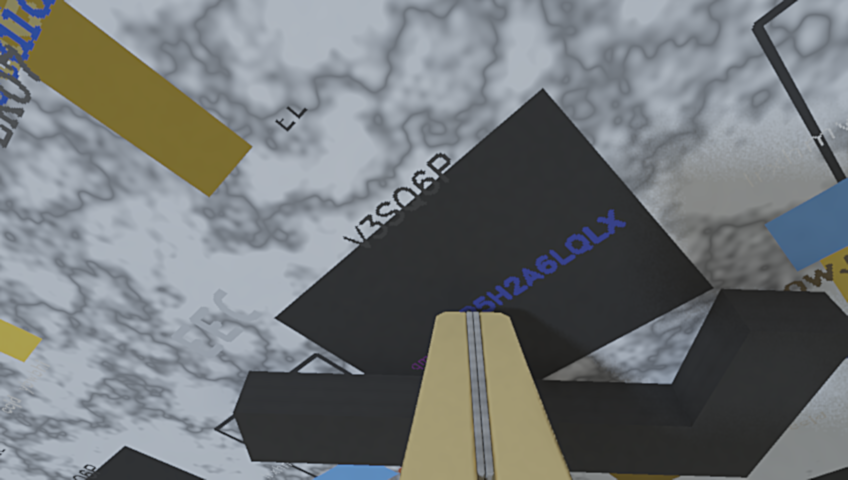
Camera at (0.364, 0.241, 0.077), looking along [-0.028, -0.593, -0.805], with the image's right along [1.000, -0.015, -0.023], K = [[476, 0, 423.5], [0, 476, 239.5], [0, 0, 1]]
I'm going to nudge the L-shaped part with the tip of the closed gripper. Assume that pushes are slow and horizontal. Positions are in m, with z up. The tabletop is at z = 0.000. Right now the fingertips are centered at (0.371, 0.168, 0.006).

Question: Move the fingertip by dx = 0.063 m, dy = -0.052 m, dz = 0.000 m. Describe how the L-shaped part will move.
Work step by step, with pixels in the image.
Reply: The push goes from (472, 318) to (697, 454).
In the image, it goes mostly right.
The center of mass is at (545, 413).
The push's line passes above the center of mass.
Pushing right, above the center of mass, turns it clockwise.
Answer: It slides, and turns clockwise by about 20° (seen from above).

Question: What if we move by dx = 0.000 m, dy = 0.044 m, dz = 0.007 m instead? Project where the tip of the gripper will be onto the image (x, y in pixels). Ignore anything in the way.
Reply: (488, 137)

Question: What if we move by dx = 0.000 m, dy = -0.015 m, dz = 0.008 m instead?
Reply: (471, 392)

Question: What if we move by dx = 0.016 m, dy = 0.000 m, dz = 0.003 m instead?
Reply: (549, 330)
